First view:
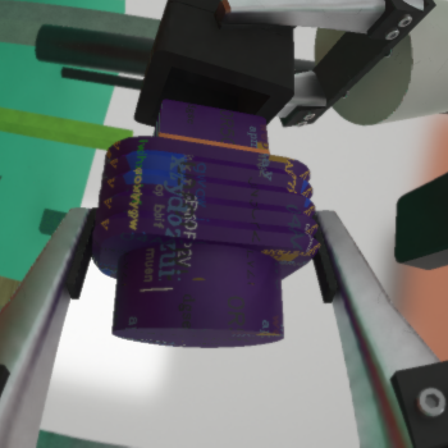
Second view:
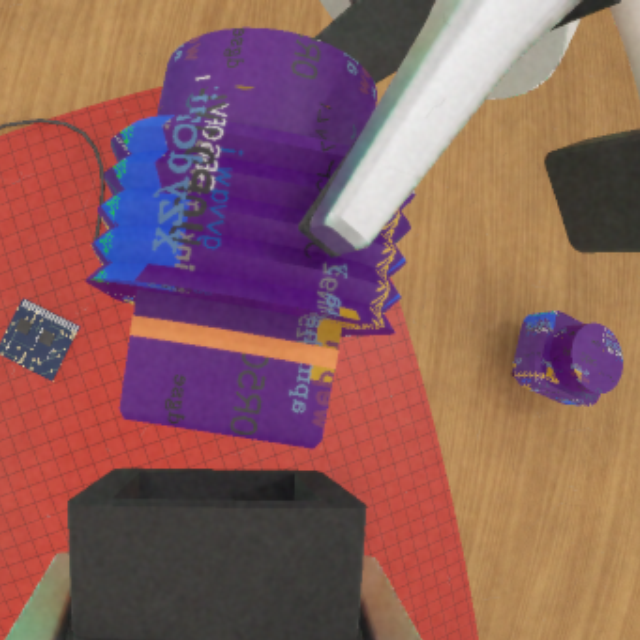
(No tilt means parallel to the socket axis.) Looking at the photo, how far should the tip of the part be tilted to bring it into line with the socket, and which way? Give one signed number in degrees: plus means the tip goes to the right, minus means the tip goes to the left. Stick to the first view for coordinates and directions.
6°

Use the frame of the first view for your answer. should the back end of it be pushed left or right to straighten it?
left

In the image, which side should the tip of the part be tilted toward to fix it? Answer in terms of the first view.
Right

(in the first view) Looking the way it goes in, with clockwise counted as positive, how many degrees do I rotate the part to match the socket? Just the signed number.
+3

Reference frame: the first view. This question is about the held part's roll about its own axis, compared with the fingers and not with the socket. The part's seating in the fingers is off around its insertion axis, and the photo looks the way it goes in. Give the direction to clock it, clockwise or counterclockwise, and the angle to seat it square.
counterclockwise, 15°

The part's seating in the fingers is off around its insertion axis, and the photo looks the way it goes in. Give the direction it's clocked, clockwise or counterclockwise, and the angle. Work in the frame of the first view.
clockwise, 15°

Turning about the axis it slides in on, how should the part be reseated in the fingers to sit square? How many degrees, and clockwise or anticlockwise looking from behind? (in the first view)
15 degrees anticlockwise

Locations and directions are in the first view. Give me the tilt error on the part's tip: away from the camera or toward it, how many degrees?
Away from the camera, 7°

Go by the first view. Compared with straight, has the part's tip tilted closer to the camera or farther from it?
Farther from the camera.

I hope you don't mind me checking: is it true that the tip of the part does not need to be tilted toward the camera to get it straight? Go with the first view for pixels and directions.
No
